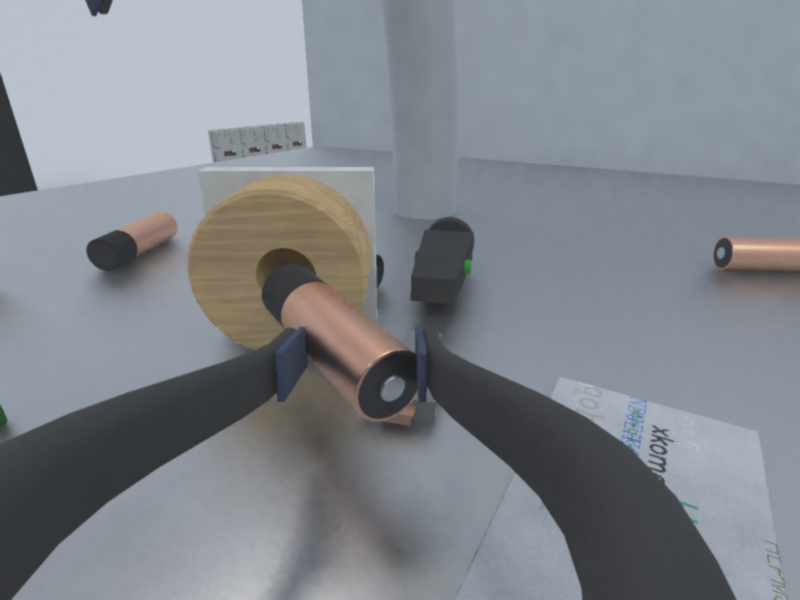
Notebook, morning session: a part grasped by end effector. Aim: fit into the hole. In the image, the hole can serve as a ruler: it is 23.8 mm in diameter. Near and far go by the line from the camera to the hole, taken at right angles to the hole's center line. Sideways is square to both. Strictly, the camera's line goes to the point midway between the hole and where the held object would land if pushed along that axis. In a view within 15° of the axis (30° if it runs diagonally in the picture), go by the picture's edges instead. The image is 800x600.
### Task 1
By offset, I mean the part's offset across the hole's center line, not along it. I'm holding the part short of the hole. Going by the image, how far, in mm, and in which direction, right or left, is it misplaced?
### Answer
3.5 mm, right
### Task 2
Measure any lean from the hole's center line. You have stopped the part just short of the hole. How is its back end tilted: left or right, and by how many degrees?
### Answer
Right, 28°
